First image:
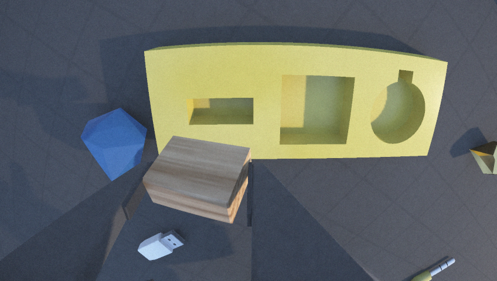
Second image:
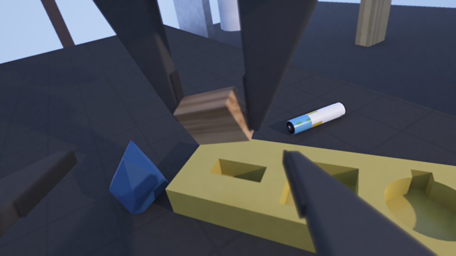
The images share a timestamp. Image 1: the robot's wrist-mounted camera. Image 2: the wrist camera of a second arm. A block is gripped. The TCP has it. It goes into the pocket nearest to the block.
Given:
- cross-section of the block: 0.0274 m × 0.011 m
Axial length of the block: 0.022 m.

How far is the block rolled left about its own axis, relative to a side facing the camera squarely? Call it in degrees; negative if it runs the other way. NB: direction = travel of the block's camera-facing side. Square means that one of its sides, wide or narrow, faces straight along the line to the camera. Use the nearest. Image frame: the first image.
29

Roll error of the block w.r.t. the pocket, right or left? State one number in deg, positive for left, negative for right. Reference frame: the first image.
0

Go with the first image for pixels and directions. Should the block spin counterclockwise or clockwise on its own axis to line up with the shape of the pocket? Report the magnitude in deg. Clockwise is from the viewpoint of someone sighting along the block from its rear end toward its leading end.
0°

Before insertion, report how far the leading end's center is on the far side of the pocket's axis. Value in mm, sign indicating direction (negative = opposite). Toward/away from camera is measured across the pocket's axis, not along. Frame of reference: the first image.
4.9

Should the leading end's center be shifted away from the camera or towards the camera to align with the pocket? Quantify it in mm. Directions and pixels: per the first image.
4.9 mm towards

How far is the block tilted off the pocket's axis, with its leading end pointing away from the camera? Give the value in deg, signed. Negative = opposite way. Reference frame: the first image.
-20

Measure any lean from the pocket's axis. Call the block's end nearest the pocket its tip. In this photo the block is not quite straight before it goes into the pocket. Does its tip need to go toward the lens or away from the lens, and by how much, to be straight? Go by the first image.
Away from the lens, 20°

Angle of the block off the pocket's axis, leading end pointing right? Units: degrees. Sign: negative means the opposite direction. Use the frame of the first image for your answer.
9
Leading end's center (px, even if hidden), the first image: [212, 152]
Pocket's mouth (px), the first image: [219, 111]
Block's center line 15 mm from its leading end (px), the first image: [194, 186]
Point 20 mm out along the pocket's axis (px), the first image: [213, 130]
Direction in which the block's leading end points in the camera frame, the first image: [0.28, -0.64, 0.72]
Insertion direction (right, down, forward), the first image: [0.02, -0.43, 0.90]
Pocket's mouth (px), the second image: [237, 169]
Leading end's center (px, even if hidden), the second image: [227, 134]
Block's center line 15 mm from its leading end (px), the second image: [210, 111]
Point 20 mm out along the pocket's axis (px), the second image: [233, 139]
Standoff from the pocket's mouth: 26.5 mm
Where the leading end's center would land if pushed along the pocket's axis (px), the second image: [234, 176]
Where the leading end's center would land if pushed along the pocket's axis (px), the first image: [221, 123]
